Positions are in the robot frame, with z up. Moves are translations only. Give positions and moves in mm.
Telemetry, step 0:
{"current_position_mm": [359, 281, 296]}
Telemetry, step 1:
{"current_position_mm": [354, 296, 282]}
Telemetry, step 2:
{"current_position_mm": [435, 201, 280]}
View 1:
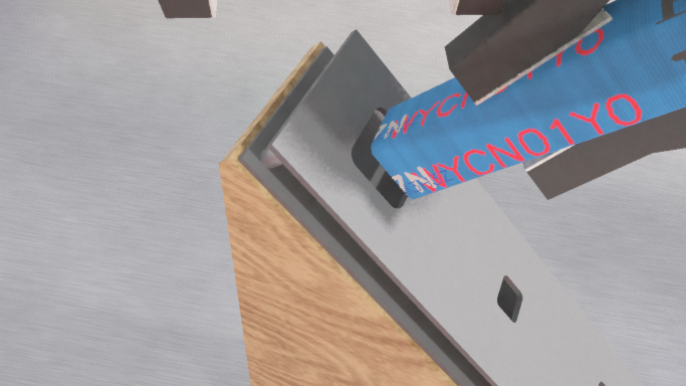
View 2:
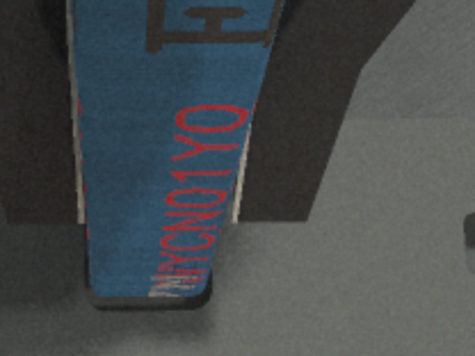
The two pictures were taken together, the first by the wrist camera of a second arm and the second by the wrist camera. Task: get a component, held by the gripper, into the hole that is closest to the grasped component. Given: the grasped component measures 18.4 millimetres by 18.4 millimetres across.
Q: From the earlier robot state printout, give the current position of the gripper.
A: [435, 201, 280]
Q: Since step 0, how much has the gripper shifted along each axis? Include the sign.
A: [76, -80, -16]
